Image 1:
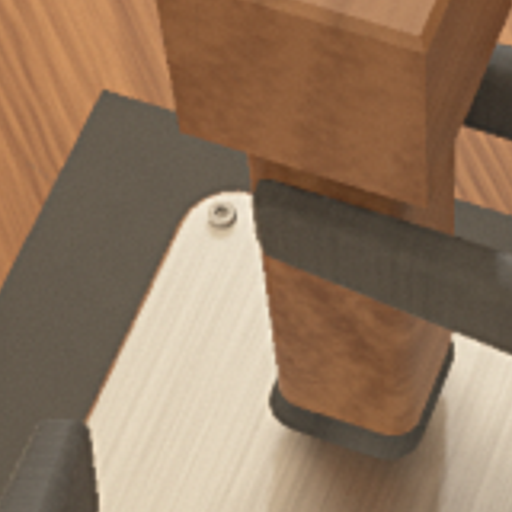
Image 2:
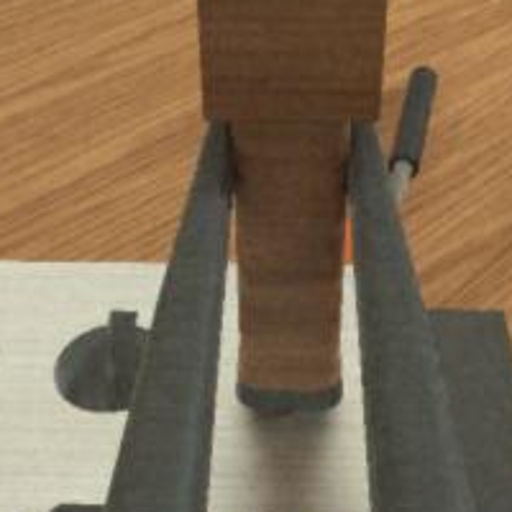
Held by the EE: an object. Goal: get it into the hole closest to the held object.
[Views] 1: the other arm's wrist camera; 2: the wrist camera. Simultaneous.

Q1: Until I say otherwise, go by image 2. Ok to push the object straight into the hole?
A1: Yes. It's lined up and straight, so slide it straight in.
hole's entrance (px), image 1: (362, 376)
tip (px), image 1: (366, 357)
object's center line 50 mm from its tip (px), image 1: (353, 147)
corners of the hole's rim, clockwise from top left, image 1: (316, 286), (464, 333), (410, 468), (258, 418)
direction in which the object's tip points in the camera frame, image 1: [0.00, 0.42, 0.91]
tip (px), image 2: (289, 352)
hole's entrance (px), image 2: (289, 368)
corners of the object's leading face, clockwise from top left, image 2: (243, 317), (336, 318), (339, 390), (239, 388)
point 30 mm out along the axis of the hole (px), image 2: (289, 258)
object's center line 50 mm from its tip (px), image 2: (291, 150)
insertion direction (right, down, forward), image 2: [0.01, 0.83, 0.56]
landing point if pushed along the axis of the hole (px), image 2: (289, 371)
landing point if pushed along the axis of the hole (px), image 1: (367, 377)
